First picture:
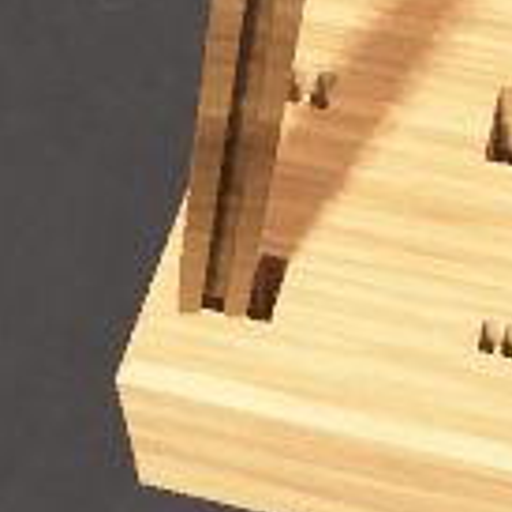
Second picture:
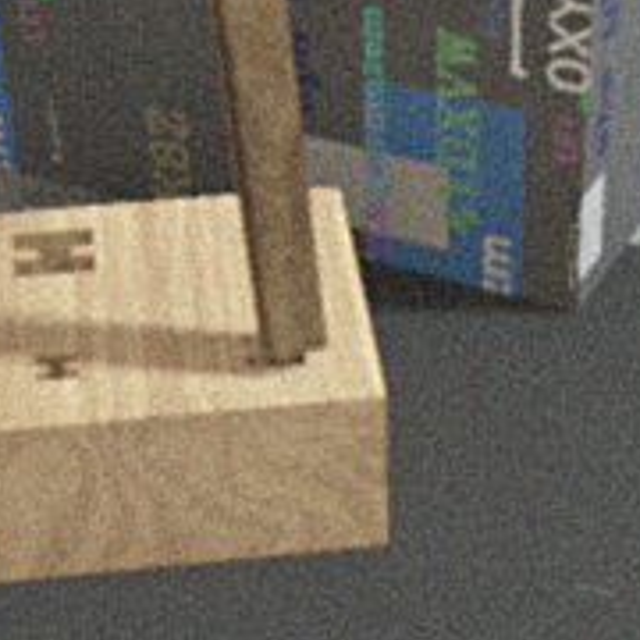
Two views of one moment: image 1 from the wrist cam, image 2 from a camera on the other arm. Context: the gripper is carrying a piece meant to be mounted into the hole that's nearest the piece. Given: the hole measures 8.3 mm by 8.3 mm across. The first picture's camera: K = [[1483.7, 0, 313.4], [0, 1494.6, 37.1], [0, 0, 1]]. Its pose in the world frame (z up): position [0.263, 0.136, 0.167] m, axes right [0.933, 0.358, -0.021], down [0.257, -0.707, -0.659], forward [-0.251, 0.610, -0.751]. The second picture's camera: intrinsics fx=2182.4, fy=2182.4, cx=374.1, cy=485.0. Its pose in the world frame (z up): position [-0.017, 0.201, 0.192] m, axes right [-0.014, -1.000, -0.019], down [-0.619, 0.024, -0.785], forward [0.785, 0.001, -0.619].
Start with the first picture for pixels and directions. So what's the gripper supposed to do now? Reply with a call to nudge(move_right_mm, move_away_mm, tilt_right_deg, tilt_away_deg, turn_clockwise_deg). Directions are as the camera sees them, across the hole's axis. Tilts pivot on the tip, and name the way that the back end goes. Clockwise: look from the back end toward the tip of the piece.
nudge(3.4, 1.4, -9, 0, 15)
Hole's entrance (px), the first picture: (243, 282)
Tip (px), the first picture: (212, 287)
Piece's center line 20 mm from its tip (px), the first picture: (229, 174)
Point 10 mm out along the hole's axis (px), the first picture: (238, 231)
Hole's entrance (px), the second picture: (272, 348)
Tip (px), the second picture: (293, 344)
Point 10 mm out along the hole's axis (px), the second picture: (268, 284)
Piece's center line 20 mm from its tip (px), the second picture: (274, 204)
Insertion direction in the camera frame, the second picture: [0.02, 0.79, 0.62]
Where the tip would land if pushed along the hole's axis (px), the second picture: (294, 357)
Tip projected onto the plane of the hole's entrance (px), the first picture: (213, 298)
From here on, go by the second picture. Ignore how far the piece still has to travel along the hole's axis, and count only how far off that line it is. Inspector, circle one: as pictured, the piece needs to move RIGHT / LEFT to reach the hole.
Left
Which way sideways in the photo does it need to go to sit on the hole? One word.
left
